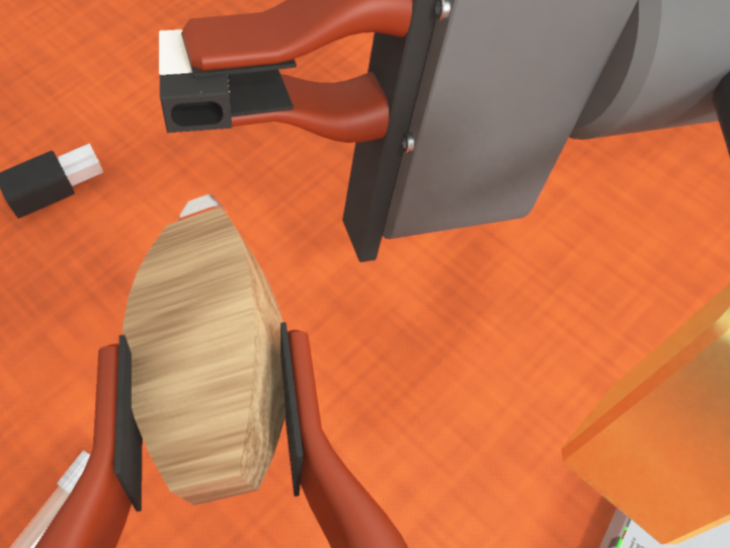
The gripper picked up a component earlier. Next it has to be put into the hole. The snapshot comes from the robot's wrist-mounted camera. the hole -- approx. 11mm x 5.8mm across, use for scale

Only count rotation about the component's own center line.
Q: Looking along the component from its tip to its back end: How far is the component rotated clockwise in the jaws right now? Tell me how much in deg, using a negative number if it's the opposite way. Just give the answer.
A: +21
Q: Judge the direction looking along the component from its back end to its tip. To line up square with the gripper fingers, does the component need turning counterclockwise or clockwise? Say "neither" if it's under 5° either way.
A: clockwise
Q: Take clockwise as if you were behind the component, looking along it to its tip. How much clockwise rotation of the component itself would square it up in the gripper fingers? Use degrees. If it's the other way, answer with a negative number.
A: +21
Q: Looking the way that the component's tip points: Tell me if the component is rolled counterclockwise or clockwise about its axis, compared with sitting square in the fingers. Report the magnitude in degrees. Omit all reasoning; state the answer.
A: 21° counterclockwise
